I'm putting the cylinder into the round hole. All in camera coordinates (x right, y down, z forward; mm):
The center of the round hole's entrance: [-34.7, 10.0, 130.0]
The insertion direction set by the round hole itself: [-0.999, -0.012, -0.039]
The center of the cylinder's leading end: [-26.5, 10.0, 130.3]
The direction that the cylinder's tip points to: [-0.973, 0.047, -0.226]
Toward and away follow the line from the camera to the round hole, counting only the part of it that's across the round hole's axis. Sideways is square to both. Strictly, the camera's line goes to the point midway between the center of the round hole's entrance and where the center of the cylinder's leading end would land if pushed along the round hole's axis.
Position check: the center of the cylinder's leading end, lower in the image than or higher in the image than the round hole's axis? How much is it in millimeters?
Higher, 0.1 mm

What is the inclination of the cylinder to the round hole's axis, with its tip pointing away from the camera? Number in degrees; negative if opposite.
-10.5

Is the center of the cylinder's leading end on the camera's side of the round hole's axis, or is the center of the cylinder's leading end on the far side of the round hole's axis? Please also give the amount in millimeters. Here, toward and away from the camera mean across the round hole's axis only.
0.0 mm

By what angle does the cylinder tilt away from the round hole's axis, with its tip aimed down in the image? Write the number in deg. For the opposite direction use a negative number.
+4.2
